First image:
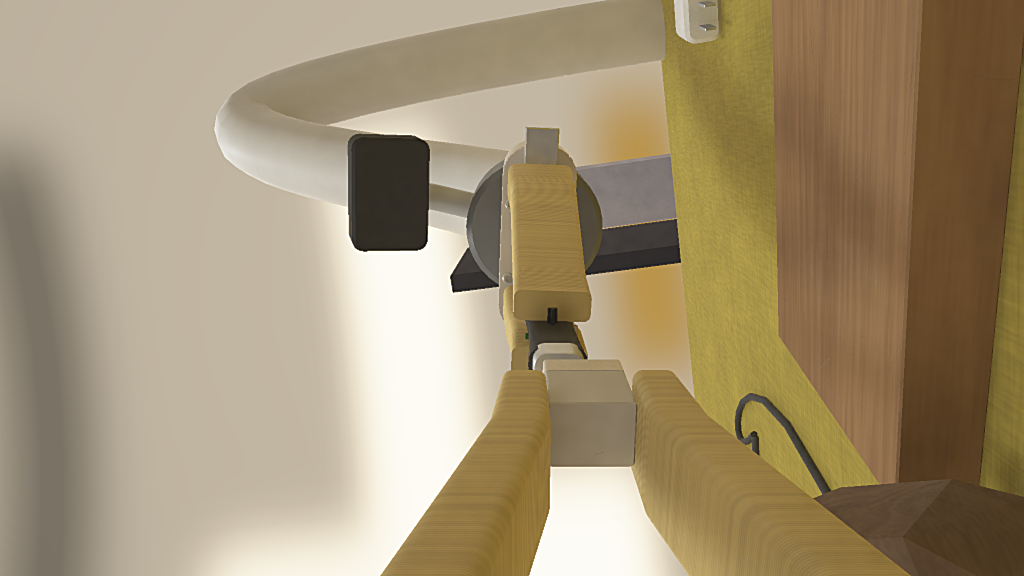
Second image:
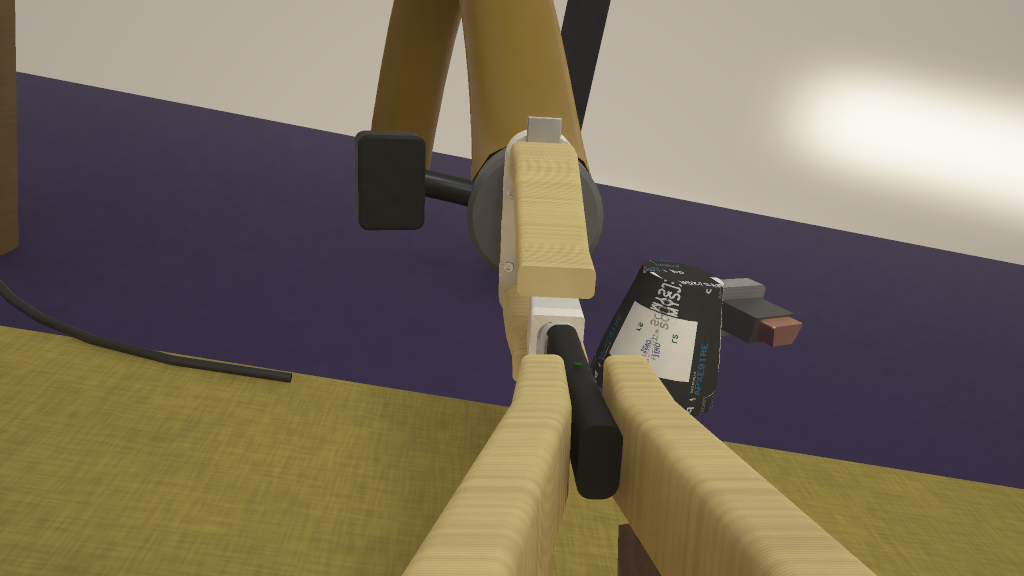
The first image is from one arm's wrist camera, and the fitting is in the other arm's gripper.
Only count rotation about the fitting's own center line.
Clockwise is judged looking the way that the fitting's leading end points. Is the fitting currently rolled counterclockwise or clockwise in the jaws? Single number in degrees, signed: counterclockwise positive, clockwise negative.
-2

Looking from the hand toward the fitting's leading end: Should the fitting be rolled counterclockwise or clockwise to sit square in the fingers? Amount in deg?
2° counterclockwise

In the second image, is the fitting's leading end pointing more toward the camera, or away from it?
away
